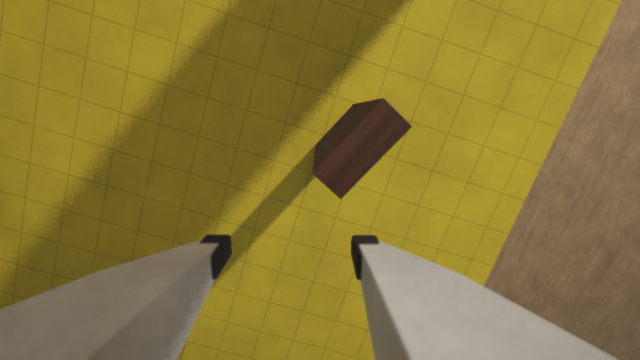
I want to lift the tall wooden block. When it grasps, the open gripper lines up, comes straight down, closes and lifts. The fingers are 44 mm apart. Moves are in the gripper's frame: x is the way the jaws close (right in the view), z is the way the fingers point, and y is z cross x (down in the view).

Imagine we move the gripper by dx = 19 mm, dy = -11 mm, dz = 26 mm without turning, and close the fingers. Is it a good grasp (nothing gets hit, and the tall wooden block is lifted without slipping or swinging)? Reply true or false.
false
